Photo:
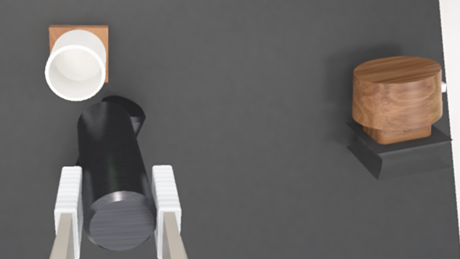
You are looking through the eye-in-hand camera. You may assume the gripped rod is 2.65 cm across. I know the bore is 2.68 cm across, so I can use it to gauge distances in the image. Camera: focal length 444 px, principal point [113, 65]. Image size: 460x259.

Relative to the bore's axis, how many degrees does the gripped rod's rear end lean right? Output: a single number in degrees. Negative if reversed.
6.6

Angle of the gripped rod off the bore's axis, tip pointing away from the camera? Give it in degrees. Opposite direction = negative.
-1.8

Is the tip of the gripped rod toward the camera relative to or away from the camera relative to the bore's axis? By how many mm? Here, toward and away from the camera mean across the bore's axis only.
Away, 19.1 mm

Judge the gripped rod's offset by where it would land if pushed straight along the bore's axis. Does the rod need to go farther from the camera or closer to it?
Closer to the camera, by 19.1 mm.

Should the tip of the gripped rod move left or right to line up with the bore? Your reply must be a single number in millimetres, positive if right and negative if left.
-16.9

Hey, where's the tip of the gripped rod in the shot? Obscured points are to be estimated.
[104, 123]

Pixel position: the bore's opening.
[75, 73]

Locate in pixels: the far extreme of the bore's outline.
[72, 98]

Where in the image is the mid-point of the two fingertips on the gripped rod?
[117, 189]

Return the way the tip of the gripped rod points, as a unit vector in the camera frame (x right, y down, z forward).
[-0.11, -0.40, 0.91]

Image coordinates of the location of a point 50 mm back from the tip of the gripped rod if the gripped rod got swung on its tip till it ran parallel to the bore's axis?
[101, 186]

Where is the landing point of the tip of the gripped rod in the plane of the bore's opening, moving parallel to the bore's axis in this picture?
[104, 112]

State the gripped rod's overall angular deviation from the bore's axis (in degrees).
6.8°
